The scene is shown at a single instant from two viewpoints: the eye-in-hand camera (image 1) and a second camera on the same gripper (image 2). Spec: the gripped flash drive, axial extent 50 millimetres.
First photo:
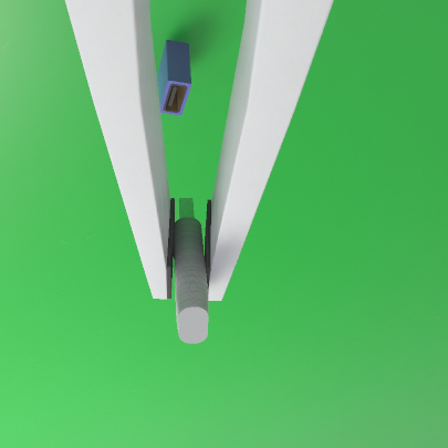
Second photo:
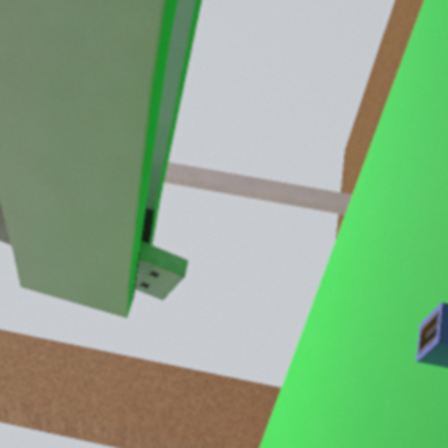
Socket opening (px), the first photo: (175, 98)
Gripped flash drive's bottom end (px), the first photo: (185, 213)
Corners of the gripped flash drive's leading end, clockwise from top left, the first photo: (178, 197), (192, 197), (192, 228), (178, 228)
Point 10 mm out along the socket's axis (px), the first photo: (175, 118)
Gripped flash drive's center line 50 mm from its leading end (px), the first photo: (193, 324)
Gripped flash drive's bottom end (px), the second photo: (176, 280)
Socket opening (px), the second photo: (428, 332)
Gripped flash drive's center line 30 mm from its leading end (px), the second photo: (45, 228)
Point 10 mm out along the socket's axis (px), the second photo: (380, 323)
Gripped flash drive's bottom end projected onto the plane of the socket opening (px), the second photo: (433, 331)
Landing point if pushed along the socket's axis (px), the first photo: (179, 91)
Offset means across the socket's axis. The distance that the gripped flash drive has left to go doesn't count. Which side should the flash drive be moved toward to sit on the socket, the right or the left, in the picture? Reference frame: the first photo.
left
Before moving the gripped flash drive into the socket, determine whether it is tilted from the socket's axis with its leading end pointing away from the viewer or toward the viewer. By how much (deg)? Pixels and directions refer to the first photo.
Away, 19.8 degrees
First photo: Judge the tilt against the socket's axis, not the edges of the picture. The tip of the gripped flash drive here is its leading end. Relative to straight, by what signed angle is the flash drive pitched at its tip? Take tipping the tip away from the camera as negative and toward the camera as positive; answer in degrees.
-19.8°
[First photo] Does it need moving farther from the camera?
Yes.
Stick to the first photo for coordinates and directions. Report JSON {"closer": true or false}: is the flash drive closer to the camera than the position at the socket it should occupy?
{"closer": true}
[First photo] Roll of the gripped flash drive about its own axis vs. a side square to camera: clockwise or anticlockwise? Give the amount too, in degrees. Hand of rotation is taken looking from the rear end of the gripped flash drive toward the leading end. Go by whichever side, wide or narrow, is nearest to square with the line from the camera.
Clockwise, 3.3 degrees
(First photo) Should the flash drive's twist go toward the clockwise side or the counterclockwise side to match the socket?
clockwise
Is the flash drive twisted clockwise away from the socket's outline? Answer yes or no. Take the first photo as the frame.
No
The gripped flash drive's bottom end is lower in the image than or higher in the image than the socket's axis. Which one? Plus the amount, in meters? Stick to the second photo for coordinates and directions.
Higher, 0.0006 m
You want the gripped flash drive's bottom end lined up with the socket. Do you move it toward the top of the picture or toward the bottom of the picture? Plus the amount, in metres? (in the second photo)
Down, 0.0006 m
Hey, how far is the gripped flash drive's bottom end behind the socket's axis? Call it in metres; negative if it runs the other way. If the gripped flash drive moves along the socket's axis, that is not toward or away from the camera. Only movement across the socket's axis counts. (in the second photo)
-0.0038
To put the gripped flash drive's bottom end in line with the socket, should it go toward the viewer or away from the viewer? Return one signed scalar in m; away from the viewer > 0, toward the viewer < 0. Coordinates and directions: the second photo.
0.0038
